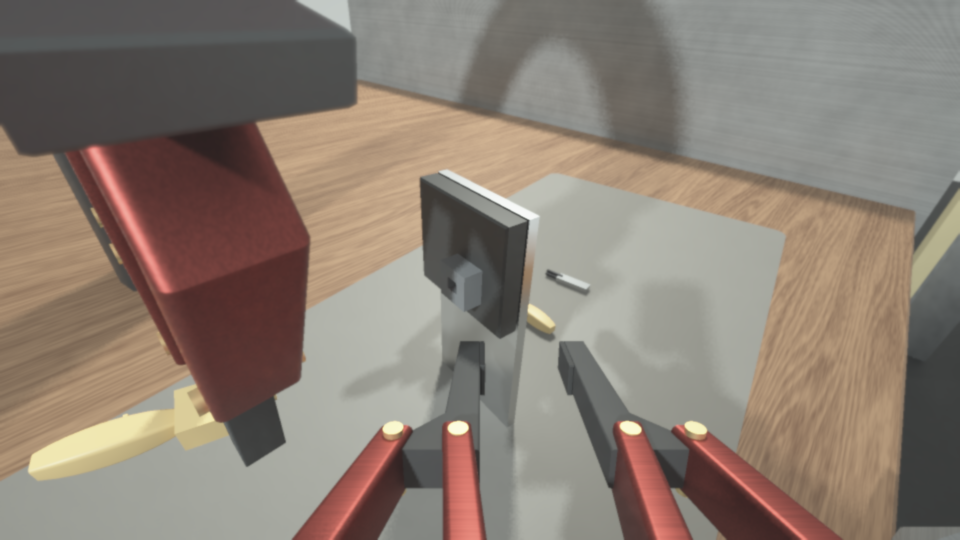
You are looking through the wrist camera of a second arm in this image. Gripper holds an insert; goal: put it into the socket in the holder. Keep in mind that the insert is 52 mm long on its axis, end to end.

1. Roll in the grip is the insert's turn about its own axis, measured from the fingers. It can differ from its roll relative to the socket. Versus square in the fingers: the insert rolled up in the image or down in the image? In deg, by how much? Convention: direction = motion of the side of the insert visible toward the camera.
Unclear from this view: probably between 14 degrees up and 15 degrees down. I'd look again from closer, or from another side.

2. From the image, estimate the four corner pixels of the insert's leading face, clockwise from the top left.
(271, 377), (275, 387), (277, 400), (274, 390)

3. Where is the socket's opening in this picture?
(451, 285)

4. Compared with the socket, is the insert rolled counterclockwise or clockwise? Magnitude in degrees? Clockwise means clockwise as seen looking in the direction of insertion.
Unclear from this view: probably between 29 degrees clockwise and 0 degrees. A closer look or another angle would help.

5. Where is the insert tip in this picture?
(274, 389)

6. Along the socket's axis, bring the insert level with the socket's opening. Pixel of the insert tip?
(460, 305)

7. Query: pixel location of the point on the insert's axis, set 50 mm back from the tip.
(46, 463)

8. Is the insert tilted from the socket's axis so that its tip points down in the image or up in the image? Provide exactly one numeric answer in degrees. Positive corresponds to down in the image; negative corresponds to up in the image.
7

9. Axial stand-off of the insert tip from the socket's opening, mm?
67 mm

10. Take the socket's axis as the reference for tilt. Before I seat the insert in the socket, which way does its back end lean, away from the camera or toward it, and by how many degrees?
Away from the camera, by 6 degrees.

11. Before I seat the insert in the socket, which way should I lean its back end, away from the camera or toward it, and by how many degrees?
Toward the camera, by 6 degrees.

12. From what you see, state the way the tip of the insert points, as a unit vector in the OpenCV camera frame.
[0.87, -0.23, 0.43]
